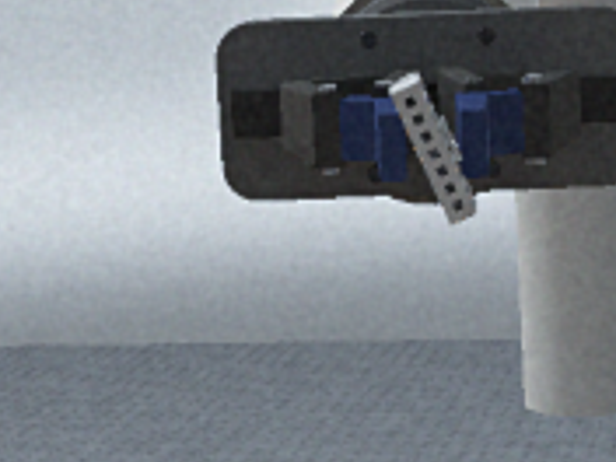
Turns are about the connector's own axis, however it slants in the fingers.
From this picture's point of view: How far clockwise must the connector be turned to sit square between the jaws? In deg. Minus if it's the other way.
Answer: 22

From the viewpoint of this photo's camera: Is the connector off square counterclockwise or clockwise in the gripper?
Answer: counterclockwise

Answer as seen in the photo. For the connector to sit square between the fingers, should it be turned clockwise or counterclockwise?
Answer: clockwise
